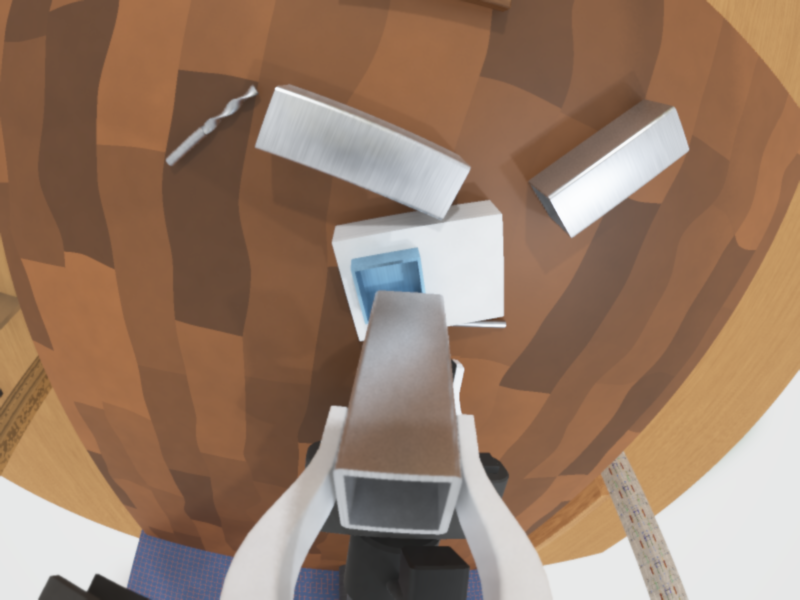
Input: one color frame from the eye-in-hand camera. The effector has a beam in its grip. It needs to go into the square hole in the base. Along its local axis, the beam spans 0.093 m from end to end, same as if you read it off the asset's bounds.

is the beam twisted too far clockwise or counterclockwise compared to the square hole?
clockwise

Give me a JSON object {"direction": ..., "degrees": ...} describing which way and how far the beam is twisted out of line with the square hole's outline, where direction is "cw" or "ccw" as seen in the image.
{"direction": "cw", "degrees": 12}

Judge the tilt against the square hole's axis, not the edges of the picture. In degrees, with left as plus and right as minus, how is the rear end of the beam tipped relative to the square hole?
+6°

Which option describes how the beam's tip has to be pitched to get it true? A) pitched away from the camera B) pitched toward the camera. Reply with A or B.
B

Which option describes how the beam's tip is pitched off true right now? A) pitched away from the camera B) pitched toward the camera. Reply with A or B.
A

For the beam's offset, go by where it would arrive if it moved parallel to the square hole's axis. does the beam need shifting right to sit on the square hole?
no

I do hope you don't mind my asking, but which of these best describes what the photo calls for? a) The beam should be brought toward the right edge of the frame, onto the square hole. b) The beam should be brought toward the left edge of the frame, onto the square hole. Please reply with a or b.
b

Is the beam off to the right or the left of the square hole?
It's off to the right.
